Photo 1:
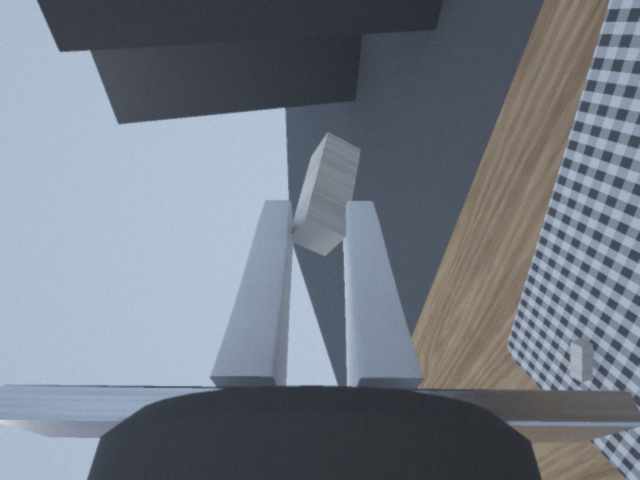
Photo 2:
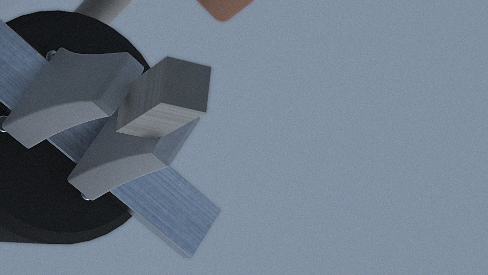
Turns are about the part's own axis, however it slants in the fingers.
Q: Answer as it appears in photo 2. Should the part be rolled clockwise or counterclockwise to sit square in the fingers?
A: Clockwise
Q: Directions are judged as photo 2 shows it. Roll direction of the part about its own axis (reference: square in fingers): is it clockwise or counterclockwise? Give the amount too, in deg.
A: Counterclockwise, 26°
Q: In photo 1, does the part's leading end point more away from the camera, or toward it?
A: Away
